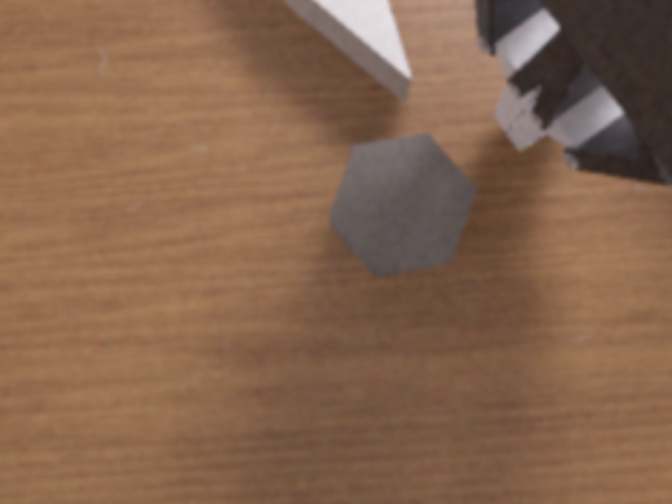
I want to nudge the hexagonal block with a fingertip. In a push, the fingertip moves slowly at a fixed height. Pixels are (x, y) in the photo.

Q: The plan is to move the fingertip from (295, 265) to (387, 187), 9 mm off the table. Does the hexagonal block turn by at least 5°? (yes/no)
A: yes
